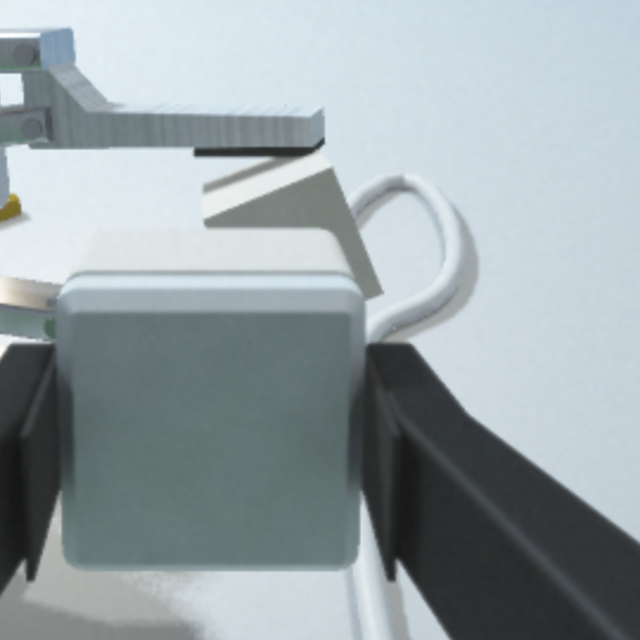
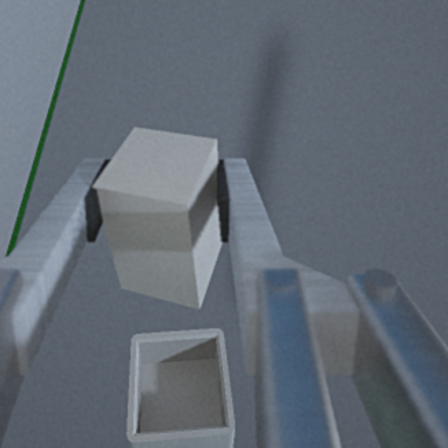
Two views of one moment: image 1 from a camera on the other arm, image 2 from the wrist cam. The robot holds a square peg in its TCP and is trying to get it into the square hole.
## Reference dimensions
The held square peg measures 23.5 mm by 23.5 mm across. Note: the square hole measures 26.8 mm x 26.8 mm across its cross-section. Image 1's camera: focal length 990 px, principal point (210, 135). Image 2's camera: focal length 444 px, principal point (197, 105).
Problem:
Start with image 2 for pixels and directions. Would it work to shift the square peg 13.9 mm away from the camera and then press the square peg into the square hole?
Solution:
Not yet. That move goes the wrong way. Tilt the square peg's tail end 4 degrees right, pivoting on its tip. Twist it 22 degrees counterclockwise, as seen from its tail end. Shift the square peg 13.9 mm toward the camera. Then push it straight in.
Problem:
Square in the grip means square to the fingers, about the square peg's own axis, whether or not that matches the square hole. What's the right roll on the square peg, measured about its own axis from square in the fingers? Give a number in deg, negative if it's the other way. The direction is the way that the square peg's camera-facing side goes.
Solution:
-18
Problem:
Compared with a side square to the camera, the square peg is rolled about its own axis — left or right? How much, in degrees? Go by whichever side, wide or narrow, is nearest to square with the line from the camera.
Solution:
Left, 28 degrees
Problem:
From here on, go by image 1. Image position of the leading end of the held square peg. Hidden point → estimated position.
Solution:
(293, 256)
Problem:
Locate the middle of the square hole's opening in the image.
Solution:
(210, 350)
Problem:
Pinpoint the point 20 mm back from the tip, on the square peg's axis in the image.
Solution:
(284, 232)
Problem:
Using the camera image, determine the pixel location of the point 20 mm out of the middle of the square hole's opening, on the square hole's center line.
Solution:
(210, 297)
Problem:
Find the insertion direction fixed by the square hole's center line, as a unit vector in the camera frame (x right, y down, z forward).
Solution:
[0.00, 0.18, -0.98]
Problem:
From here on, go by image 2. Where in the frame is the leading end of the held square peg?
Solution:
(174, 263)
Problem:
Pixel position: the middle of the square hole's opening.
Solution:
(179, 379)
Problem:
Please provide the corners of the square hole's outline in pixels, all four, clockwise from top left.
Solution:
(139, 341), (216, 335), (226, 423), (136, 431)
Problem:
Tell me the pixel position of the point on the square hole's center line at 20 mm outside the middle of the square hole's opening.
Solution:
(178, 346)
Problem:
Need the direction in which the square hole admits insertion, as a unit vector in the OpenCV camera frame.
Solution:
[0.00, 0.83, 0.56]
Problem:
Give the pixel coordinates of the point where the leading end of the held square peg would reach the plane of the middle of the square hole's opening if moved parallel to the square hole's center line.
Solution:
(177, 337)
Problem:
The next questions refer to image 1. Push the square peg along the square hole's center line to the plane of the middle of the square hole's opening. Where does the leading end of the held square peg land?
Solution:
(319, 352)
